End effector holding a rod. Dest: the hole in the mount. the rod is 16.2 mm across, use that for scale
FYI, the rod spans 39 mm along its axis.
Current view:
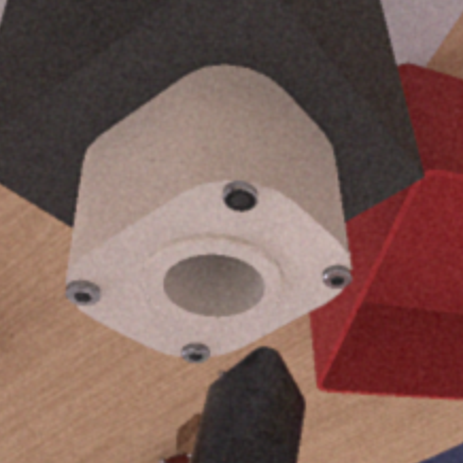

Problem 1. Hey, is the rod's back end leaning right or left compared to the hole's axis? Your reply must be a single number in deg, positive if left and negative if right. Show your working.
Leading end at (266, 355)
10 mm back along its center line: (257, 402)
If it were straight, that would be at (269, 402)
The difference has a component of 12.2 px left
At about 6.16 px/mm, that's 12.2 / 6.16 = 2.0 mm
Its back end leans asin(2.0 / 10) = 12° that way, so its leading end points right
Answer: 12

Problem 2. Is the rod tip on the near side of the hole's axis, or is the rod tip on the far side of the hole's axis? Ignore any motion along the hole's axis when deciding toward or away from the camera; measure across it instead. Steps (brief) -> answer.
Leading end at (266, 355), hole at (215, 287)
Gap along the axis ≈ 13.8 mm
Pushed straight in, it lands at (263, 295)
Its miss has a component of 7.9 px to the far side
Scale that way ≈ 3.52 px/mm
Offset = 7.9 / 3.52 = 2.2 mm
Answer: far side
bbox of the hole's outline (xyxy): [163, 254, 265, 316]
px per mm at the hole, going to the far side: 3.6
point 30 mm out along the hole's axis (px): (216, 431)
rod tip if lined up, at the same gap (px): (215, 348)
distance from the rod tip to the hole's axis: 8.7 mm
